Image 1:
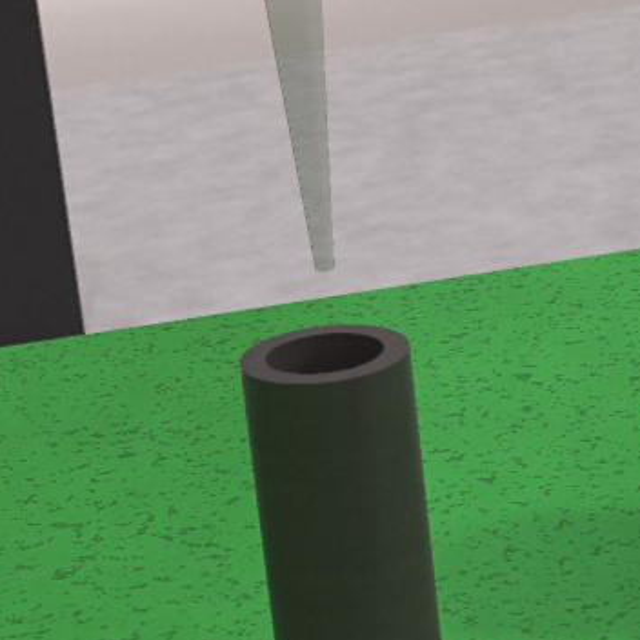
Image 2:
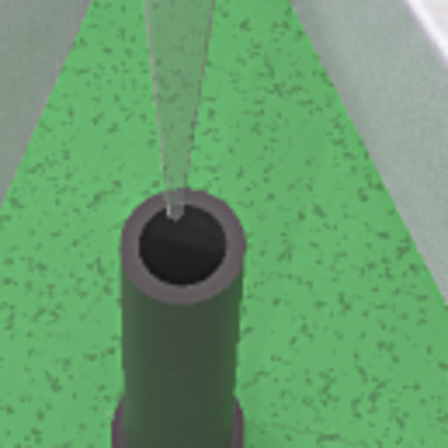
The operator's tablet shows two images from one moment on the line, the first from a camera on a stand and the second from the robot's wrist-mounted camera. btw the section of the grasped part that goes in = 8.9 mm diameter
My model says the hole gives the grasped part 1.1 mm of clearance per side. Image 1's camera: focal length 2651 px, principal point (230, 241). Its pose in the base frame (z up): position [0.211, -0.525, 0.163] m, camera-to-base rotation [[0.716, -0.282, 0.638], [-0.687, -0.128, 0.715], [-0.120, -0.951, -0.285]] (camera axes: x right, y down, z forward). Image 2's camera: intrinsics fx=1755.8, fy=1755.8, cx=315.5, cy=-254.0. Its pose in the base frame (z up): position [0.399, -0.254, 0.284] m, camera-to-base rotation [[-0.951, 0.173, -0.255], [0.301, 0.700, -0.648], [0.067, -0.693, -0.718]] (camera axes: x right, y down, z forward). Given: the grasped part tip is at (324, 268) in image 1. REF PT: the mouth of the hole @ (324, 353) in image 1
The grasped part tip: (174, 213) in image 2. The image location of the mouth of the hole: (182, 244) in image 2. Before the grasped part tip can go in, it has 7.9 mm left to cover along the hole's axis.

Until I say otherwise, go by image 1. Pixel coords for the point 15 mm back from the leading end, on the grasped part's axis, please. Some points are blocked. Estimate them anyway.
(306, 110)
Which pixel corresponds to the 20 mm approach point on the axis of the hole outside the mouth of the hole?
(300, 144)
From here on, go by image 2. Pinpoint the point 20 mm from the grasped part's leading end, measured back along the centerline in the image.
(176, 124)
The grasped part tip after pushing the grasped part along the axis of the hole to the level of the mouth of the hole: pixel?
(174, 245)
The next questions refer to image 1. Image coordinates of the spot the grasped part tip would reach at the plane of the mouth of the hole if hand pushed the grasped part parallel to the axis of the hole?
(334, 350)
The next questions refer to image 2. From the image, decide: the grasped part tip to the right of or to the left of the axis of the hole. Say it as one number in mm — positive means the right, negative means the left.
-1.1
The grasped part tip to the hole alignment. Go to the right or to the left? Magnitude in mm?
1.1 mm right
